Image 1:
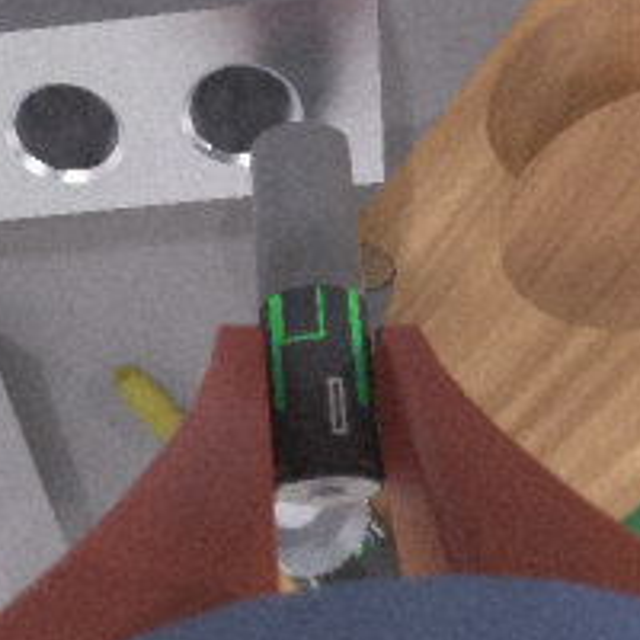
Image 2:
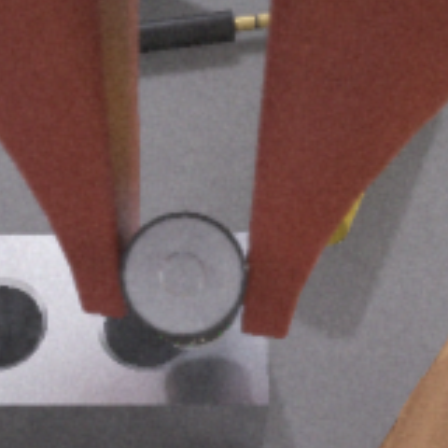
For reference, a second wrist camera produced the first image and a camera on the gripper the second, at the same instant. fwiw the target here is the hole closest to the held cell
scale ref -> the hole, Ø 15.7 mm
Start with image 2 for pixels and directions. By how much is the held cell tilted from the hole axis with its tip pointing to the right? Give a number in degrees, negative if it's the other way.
2
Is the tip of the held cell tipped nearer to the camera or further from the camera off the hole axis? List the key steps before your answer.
If it were straight, the held cell would be seen about 24° from end-on
It's seen about 4° from end-on
Its tail end leans 24 - 4 = 20° nearer to the camera, so its tip points further from the camera
Answer: further
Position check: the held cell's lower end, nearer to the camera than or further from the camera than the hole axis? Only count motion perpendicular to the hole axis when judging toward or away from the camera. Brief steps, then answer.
Image 2: tip at (193, 306), hole at (147, 322)
Image 1: tip at (299, 148), hole at (241, 116)
Let g be the gap along the axis, d the offset away from image 2's camera, and s the offset to the right in image 2
s ≈ 8.0 mm
In image 2 it looks 1.2 mm out along the axis: 0.4 g + 0.92 d - 0.06 s = 1.2
In image 1 it looks 4.5 mm out along the axis: 0.56 g - 0.8 d - 0.2 s = 4.5
Solving: g = 8.3 mm, d = -1.8 mm
Answer: nearer
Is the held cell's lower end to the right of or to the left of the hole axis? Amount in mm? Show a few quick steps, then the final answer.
Tip at (193, 306), hole at (147, 322)
Gap along the axis ≈ 8.3 mm
Pushed straight in, it lands at (194, 326)
Its miss has a component of 46.0 px to the right
Scale that way ≈ 5.74 px/mm
Offset = 46.0 / 5.74 = 8.0 mm
Answer: right, 8.0 mm
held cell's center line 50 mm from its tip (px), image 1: (327, 492)
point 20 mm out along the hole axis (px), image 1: (241, 201)
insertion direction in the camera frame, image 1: [-0.01, -0.71, 0.70]
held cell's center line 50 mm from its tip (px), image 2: (183, 275)
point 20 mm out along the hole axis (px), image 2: (138, 271)
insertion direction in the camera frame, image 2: [0.05, 0.46, 0.89]
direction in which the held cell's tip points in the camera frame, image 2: [0.05, 0.13, 0.99]
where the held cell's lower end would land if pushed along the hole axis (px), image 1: (296, 114)
